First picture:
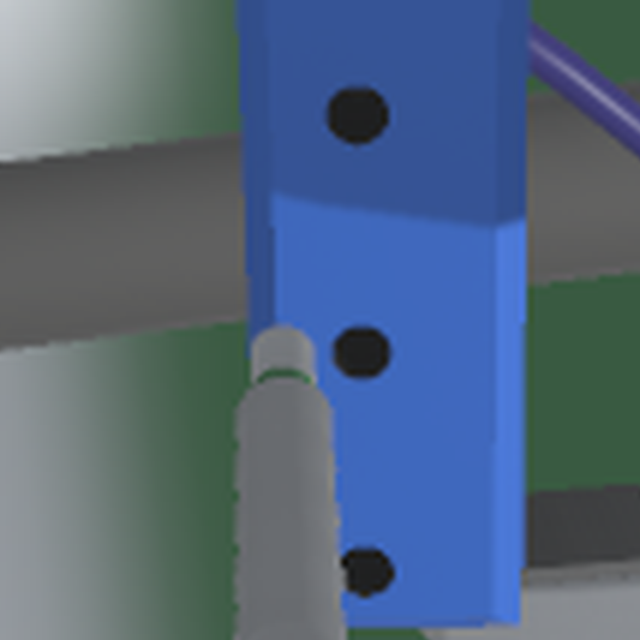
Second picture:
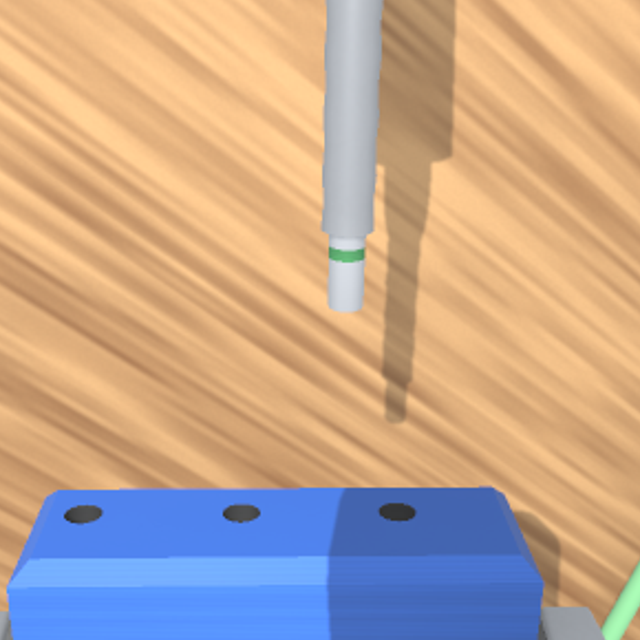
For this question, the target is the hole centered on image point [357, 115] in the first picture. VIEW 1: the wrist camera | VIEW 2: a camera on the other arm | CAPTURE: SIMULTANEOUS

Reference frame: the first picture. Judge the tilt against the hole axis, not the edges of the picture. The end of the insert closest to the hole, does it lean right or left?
It leans left.

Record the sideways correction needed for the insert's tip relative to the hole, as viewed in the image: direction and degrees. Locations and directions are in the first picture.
Right, 3°

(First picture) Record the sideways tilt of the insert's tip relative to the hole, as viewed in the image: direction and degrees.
Left, 3°

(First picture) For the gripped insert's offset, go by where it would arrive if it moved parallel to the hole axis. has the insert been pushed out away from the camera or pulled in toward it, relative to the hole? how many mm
pushed out away from the camera, 7 mm

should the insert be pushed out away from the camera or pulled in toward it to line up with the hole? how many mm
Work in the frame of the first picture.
pulled in toward the camera, 7 mm

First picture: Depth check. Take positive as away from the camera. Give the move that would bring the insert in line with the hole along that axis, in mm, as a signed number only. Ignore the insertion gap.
-7

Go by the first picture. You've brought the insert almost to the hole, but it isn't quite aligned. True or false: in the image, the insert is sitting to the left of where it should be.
True
